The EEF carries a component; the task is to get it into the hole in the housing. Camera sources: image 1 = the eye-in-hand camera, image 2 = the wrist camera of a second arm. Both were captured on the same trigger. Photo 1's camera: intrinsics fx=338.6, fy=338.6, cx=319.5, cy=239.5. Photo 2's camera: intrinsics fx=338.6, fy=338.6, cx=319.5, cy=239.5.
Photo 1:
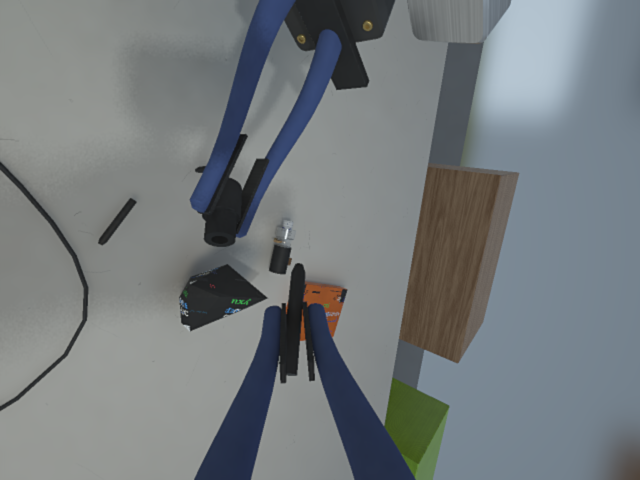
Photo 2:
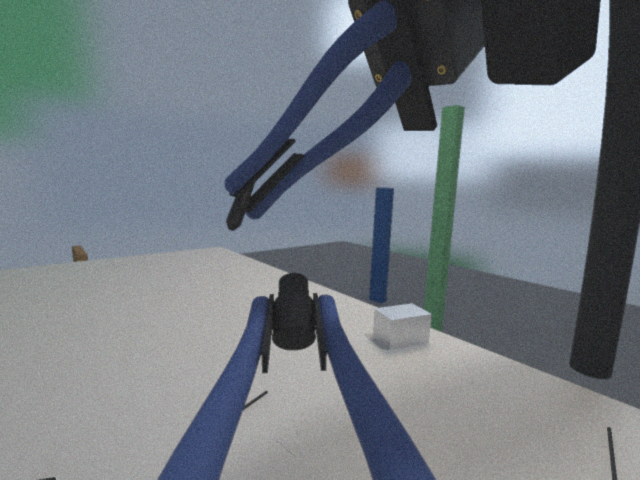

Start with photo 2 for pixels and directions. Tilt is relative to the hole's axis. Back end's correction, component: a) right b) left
b

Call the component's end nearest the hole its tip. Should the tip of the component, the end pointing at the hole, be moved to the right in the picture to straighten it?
Yes

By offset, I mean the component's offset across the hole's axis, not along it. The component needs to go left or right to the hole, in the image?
Right

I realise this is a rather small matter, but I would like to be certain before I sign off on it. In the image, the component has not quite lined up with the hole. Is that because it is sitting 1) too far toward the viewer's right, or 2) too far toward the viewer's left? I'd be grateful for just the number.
2

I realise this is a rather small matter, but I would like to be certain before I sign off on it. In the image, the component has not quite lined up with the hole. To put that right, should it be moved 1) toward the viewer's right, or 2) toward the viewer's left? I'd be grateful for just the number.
1

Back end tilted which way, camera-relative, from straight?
Away from the camera.

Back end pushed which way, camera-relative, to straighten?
Toward the camera.

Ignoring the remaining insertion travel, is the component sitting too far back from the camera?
No.

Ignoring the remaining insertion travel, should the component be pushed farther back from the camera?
Yes.

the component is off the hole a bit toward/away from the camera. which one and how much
toward, 18.5 mm
